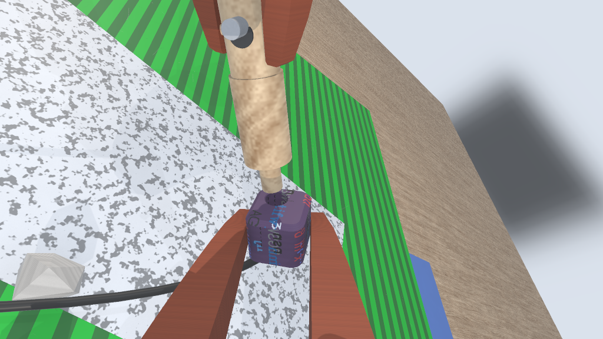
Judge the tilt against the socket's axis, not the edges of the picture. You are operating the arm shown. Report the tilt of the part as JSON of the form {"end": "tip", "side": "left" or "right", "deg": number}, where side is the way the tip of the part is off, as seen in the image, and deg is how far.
{"end": "tip", "side": "right", "deg": 5}

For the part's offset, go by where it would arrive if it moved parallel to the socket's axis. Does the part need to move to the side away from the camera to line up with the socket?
Yes

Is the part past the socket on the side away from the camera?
No

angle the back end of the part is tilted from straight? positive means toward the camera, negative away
-3°

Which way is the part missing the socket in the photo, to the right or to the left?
It's missing it to the left.

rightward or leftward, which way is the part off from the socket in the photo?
leftward
